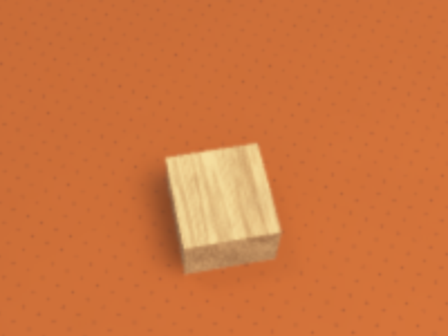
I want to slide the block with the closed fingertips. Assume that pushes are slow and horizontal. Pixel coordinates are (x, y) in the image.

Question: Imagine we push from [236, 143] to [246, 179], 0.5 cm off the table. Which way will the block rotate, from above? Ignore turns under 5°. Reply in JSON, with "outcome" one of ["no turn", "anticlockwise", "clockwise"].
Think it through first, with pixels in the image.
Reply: In the image, it goes mostly down.
The center of mass is at [221, 208]. Projected to the push's height, it's at [220, 217].
The push's line passes right of the center of mass.
Pushing down, right of the center of mass, turns it clockwise.
Answer: {"outcome": "clockwise"}
